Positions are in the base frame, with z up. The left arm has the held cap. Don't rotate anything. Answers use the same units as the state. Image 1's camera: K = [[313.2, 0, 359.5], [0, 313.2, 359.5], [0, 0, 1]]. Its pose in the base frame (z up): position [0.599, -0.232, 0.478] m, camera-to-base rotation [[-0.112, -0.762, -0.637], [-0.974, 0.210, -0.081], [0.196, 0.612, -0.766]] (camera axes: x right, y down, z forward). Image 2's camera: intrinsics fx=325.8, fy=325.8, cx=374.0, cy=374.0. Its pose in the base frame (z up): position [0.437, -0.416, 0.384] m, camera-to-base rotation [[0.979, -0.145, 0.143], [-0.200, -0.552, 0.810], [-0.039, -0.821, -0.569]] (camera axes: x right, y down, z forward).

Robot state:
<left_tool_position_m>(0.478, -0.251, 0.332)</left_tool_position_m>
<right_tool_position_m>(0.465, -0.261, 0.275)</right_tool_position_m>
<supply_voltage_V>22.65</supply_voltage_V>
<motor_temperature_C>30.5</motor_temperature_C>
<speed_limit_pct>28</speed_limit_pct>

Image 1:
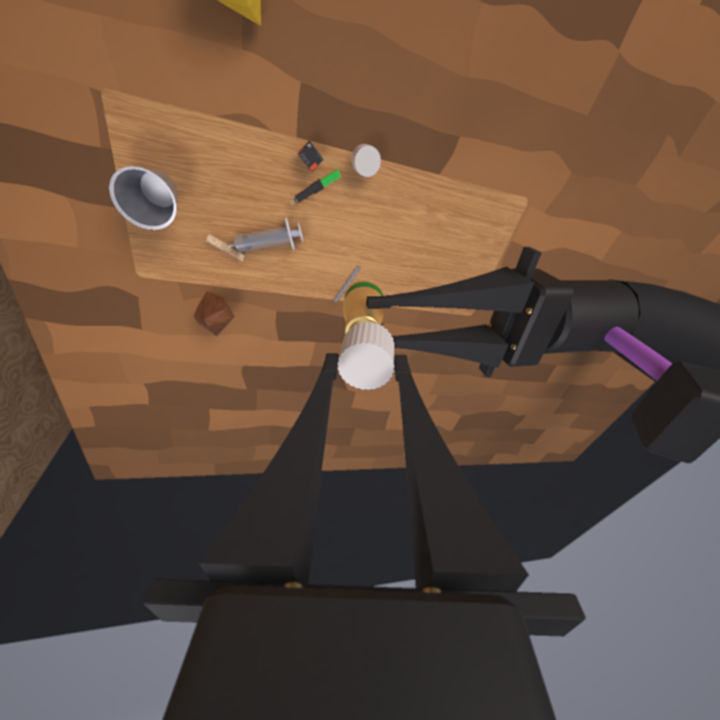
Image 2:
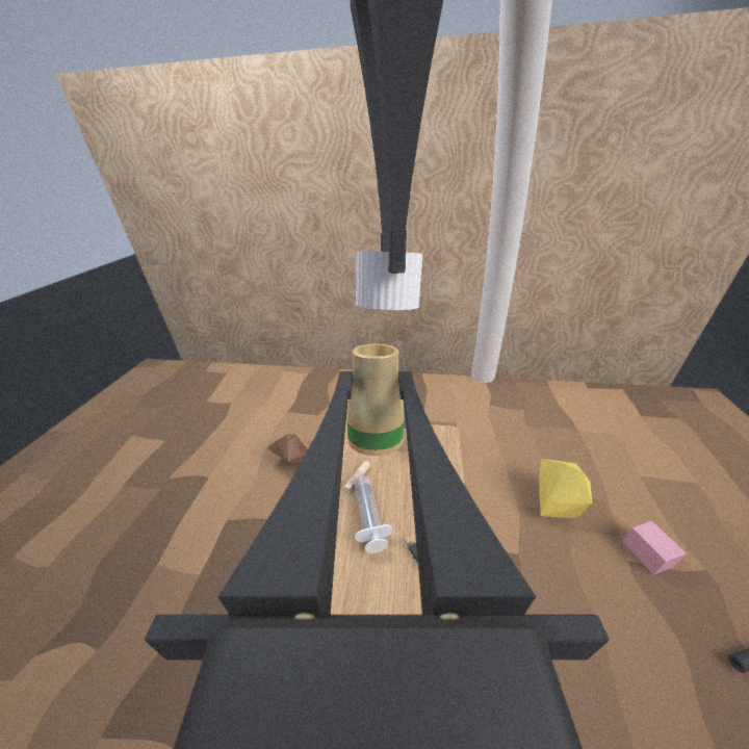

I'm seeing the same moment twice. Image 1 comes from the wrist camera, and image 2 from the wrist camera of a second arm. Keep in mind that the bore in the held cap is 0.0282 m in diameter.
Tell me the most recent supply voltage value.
22.65 V

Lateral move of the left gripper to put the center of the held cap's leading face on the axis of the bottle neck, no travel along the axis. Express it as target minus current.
(-0.005, 0.005, -0.001)
